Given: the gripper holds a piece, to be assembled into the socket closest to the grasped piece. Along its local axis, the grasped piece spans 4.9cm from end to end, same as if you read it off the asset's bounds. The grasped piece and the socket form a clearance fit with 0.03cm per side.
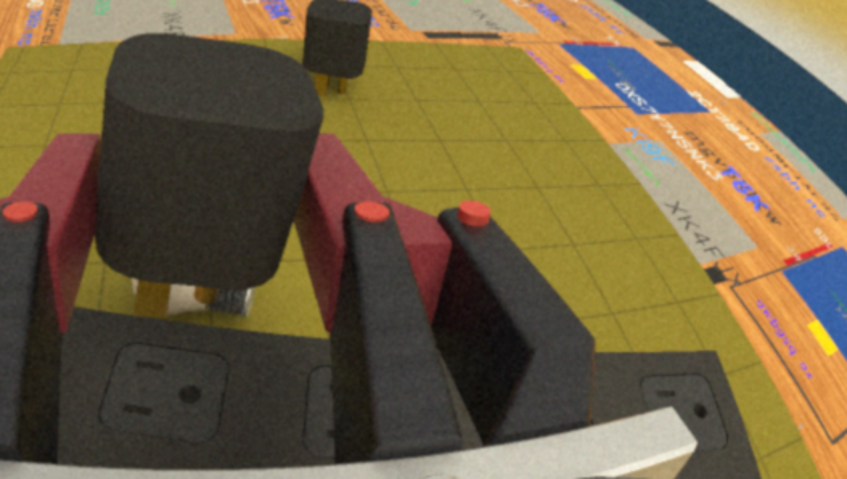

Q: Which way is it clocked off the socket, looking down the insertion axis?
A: Counterclockwise
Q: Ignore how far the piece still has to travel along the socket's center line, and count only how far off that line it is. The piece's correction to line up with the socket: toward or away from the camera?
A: Toward
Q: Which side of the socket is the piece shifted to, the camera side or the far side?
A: The far side, 5.2 mm.
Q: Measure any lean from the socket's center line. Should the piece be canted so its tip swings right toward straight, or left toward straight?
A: Right
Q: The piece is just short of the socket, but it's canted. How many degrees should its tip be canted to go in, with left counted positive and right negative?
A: -10°
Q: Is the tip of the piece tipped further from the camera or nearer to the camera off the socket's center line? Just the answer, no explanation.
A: Nearer
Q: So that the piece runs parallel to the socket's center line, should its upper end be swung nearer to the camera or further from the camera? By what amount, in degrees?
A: Nearer, 3 degrees
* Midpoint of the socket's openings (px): [165, 390]
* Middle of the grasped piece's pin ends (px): [176, 294]
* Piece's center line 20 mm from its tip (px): [189, 218]
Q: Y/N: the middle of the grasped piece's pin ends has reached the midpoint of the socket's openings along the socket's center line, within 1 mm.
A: No
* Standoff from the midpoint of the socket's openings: 28.4 mm
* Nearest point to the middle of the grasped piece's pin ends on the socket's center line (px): [157, 316]
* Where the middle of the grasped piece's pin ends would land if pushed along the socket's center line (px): [181, 370]
